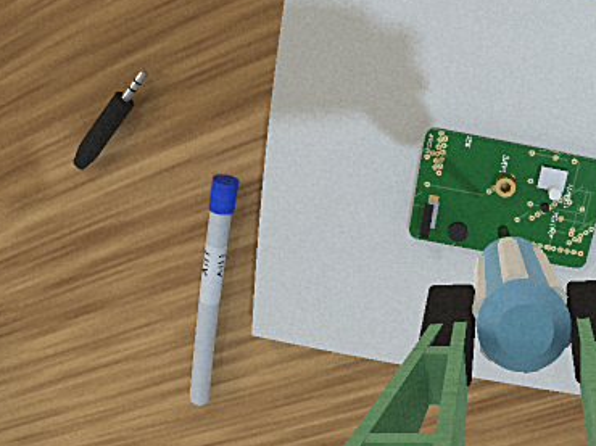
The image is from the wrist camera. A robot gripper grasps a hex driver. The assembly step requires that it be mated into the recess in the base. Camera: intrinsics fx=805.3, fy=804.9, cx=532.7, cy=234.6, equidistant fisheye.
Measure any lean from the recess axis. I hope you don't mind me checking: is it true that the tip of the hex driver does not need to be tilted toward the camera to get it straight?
No
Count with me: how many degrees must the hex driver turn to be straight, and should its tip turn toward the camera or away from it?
15 degrees, toward the camera.
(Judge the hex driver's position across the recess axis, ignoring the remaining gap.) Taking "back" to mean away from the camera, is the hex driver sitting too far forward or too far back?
too far back
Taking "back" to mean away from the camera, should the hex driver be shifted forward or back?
forward
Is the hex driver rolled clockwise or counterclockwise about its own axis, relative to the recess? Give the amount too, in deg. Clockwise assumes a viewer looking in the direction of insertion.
Can't tell exactly from this view: probably between 21 degrees clockwise and 18 degrees counterclockwise. A closer look or another angle would help.
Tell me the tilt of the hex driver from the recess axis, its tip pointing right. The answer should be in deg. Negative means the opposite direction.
-2
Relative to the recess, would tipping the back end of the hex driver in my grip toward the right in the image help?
No
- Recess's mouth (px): (505, 187)
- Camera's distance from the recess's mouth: 26.5 cm
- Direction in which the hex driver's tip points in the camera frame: [-0.06, -0.13, 0.99]
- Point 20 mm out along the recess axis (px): (505, 209)
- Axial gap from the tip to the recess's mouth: 23.2 mm
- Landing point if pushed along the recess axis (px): (503, 203)
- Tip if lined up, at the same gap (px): (505, 213)
